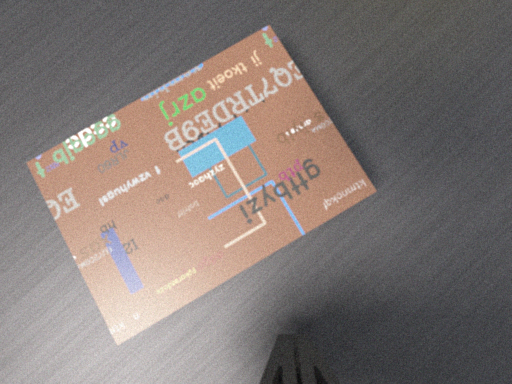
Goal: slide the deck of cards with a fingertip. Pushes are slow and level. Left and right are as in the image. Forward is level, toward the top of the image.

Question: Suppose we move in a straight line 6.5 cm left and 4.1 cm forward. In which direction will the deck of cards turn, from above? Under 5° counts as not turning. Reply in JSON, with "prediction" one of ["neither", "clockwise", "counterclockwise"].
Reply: {"prediction": "clockwise"}

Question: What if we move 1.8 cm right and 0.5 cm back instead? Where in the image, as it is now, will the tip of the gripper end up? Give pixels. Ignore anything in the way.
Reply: [348, 362]
